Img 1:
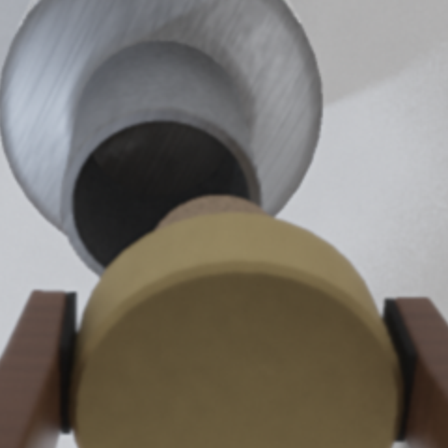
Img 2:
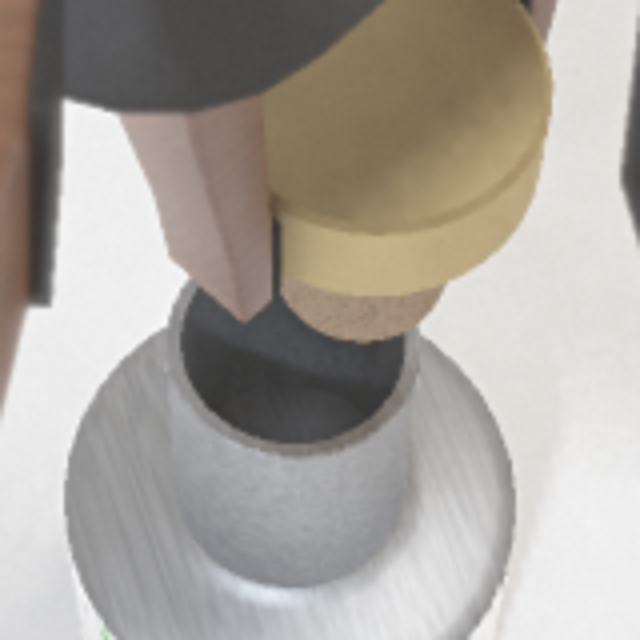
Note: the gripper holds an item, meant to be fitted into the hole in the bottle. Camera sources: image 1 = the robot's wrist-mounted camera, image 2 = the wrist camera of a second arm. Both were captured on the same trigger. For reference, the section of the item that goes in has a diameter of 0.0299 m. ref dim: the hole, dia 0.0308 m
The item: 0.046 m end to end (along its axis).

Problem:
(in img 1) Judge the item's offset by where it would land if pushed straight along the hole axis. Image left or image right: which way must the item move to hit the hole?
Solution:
Image left
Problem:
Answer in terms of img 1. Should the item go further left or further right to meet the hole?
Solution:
left
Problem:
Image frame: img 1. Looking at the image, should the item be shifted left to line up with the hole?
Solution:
Yes
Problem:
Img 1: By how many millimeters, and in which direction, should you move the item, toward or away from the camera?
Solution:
4 mm toward the camera
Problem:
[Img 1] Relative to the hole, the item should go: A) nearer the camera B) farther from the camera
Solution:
A
